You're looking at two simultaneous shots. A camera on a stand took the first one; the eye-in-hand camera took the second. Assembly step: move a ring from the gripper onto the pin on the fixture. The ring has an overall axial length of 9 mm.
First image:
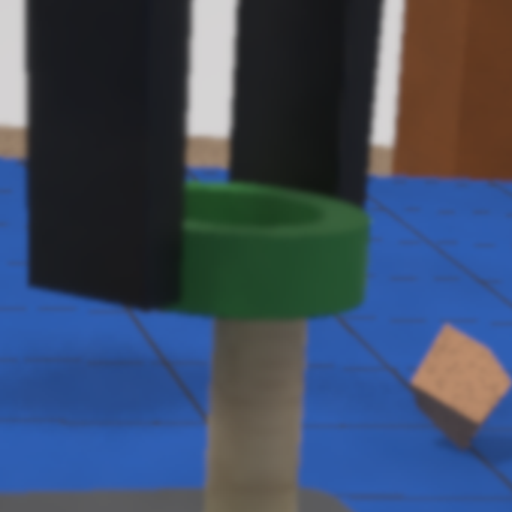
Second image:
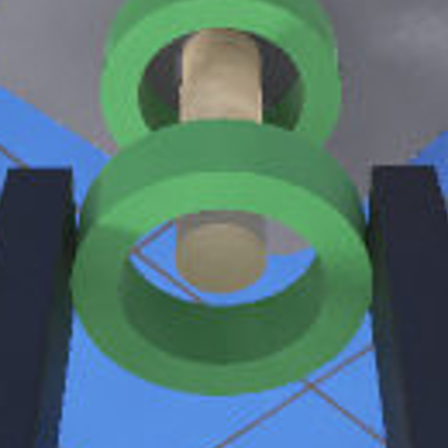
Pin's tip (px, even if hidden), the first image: [261, 306]
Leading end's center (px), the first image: [224, 289]
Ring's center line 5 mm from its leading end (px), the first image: [226, 242]
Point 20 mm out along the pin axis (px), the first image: [271, 116]
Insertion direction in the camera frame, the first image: [-0.10, 0.92, 0.39]
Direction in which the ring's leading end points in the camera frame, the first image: [-0.10, 0.92, 0.39]
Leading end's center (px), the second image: [222, 231]
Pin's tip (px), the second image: [221, 259]
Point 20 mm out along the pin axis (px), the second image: [221, 400]
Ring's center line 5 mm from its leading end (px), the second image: [222, 263]
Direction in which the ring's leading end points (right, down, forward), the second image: [-0.02, -0.51, 0.86]
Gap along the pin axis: 1.0 mm
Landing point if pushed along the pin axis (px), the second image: [222, 225]
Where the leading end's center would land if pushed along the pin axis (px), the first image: [223, 298]
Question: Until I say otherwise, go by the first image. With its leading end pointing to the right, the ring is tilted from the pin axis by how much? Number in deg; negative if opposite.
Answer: 0.0
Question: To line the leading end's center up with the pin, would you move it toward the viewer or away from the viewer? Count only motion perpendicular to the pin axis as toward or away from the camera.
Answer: Toward
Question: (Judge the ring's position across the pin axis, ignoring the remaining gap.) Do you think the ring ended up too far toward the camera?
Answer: No
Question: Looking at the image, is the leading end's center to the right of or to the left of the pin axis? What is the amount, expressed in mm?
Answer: 4.1 mm left
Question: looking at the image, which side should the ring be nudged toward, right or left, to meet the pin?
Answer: right
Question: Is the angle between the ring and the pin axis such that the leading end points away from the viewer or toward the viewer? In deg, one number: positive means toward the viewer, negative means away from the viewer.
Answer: 0.0
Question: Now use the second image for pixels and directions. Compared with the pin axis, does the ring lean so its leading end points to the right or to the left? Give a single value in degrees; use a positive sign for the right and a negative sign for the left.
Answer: 0.0
